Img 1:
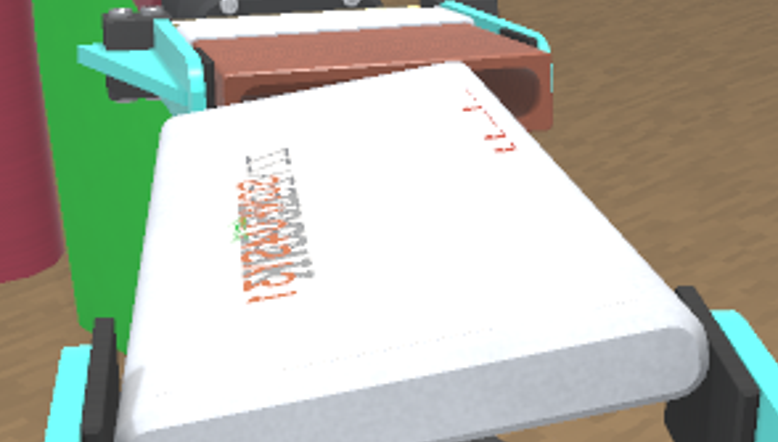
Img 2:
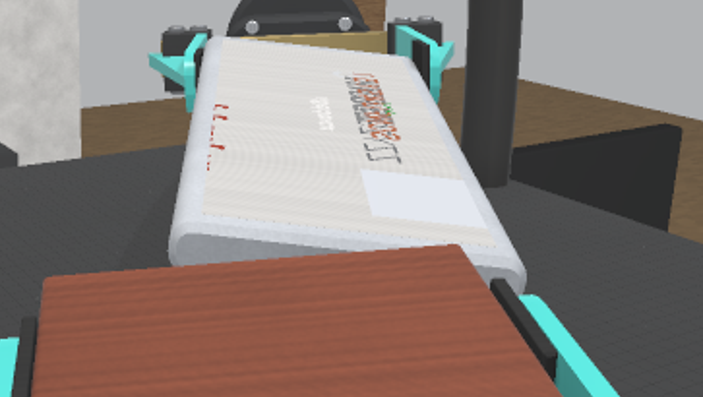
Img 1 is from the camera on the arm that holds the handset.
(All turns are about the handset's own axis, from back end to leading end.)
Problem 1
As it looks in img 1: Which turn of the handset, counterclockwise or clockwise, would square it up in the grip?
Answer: clockwise
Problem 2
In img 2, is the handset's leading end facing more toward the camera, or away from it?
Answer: toward
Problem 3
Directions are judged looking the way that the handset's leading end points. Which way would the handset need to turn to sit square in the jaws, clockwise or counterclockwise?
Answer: clockwise
